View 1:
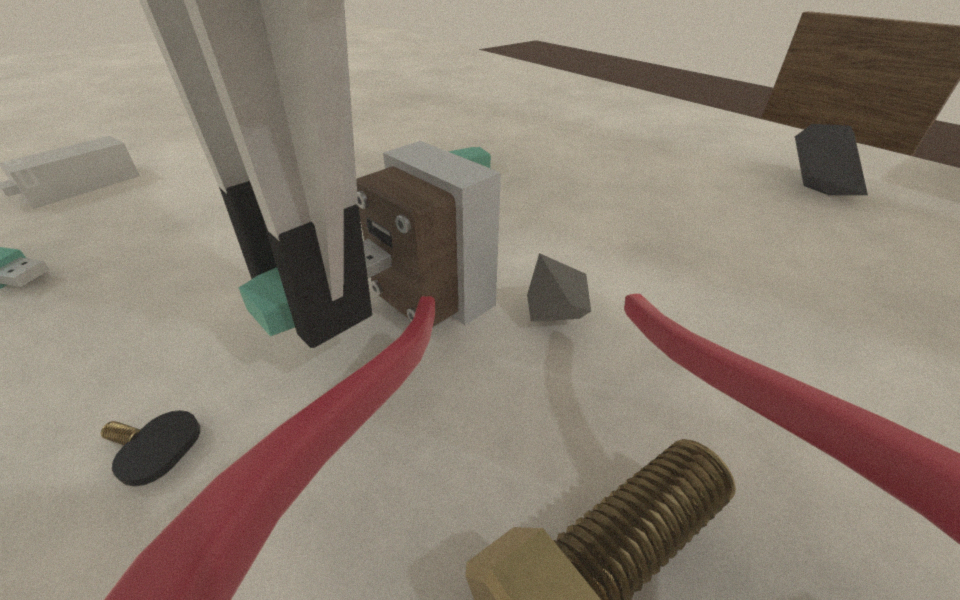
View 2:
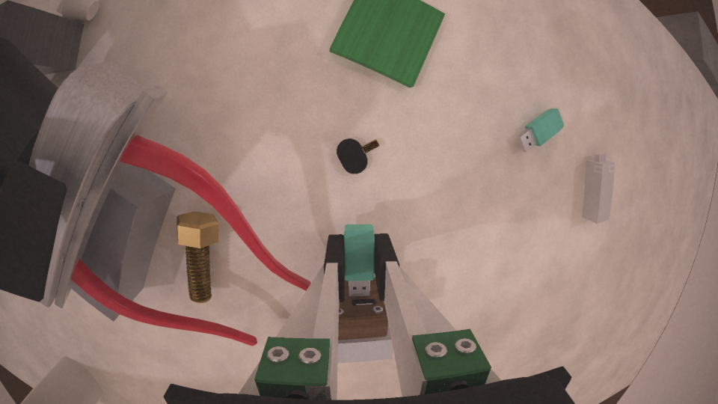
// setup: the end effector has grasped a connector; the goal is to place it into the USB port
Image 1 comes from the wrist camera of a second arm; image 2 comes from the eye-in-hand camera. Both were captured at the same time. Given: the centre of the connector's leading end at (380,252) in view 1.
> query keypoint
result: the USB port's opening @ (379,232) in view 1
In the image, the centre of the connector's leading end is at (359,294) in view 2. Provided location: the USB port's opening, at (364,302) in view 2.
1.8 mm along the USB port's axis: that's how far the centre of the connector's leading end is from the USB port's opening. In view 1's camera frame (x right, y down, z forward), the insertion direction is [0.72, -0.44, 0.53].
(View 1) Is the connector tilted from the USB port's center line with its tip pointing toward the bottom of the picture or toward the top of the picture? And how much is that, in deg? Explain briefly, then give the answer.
Tip at (380,252)
30 mm back along its center line: (293,293)
If it were straight, that would be at (293,292)
The difference has a component of 1.0 px toward the bottom of the picture
At about 3.59 px/mm, that's 1.0 / 3.59 = 0.3 mm
Its tail end leans asin(0.3 / 30) = 1° that way, so its tip points toward the top of the picture
Answer: up, 1°
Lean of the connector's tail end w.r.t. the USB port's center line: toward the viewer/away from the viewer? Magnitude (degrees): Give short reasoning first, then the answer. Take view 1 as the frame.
If it were straight, the connector would be seen about 65° from end-on
It's seen about 64° from end-on
Its tail end leans 65 - 64 = 1° toward the viewer, so its tip points away from the viewer
Answer: toward, 1°
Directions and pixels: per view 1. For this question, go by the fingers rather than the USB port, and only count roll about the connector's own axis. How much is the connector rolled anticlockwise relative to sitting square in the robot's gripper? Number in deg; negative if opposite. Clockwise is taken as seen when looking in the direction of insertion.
0
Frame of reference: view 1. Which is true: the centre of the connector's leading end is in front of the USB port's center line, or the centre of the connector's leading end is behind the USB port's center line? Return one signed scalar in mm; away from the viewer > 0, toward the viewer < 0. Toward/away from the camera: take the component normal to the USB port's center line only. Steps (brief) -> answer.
View 1: tip at (380,252), USB port at (379,232)
View 2: tip at (359,294), USB port at (364,302)
Let g be the gap along the axis, d the offset away from view 1's camera, and s the offset downward in view 1
s ≈ 5.9 mm
In view 1 it looks 2.3 mm out along the axis: 0.9 g + 0.44 d - 0.01 s = 2.3
In view 2 it looks -3.0 mm across the axis (right is positive): 0.73 d - 0.69 s = -3.0
Solving: g = 1.9 mm, d = 1.5 mm
Answer: +1.5
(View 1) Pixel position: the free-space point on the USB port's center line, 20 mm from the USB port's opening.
(322,256)
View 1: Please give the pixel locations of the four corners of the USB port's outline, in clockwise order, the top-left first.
(366,218), (389,232), (391,246), (369,231)
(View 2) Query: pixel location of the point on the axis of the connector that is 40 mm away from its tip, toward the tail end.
(359,230)
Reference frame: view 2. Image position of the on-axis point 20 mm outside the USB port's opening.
(364,271)
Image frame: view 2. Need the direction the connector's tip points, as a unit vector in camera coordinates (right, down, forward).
[0.00, 0.97, 0.26]
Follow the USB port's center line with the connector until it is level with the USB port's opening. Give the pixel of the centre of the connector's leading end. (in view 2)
(359,297)
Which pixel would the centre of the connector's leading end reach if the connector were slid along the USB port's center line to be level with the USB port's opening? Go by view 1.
(385,250)
